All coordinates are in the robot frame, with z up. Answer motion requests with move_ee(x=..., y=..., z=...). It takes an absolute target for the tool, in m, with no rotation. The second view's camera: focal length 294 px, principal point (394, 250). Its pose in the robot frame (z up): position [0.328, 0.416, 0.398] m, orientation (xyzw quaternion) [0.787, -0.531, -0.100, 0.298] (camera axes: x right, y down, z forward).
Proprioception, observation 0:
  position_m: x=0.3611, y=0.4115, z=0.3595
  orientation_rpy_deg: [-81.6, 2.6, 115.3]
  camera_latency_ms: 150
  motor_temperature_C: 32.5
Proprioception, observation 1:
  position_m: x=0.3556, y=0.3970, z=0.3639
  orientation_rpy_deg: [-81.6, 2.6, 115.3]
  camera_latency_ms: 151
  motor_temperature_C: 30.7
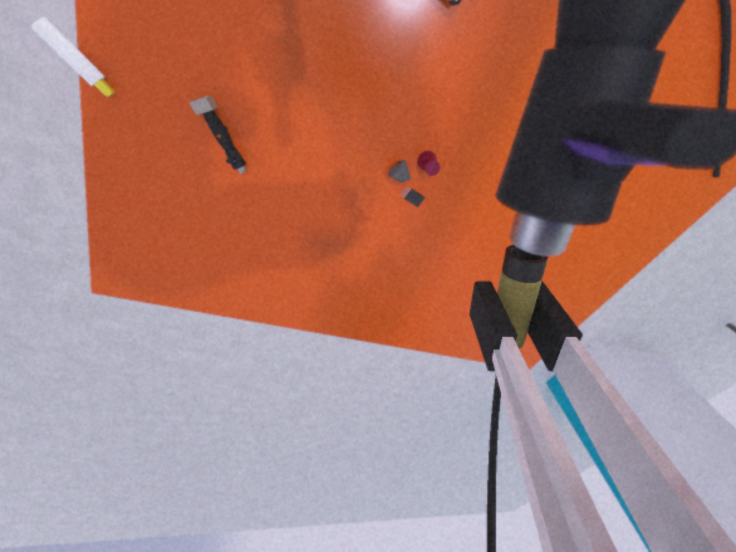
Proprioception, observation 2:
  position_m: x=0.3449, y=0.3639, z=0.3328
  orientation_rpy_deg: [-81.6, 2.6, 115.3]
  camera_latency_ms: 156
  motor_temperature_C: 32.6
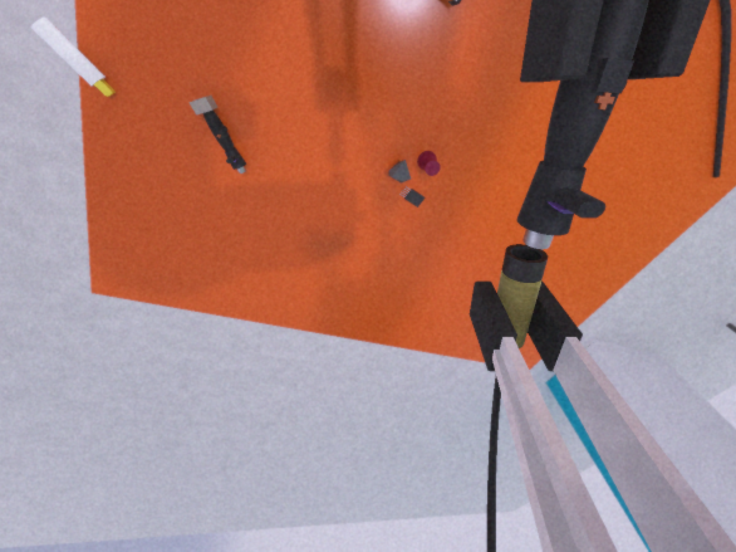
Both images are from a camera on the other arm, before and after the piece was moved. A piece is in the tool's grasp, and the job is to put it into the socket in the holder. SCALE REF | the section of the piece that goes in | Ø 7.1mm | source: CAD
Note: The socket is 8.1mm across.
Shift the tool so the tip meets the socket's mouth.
move_ee(x=0.3401, y=0.3614, z=0.3300)
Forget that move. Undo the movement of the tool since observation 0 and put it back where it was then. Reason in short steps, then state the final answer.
Now at x=0.3449, y=0.3639, z=0.3328
Move by x=0.0162, y=0.0476, z=0.0267
x: 0.3449 + 0.0162 = 0.3611
y: 0.3639 + 0.0476 = 0.4115
z: 0.3328 + 0.0267 = 0.3595
So: move_ee(x=0.3611, y=0.4115, z=0.3595)
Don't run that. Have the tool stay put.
move_ee(x=0.3449, y=0.3639, z=0.3328)
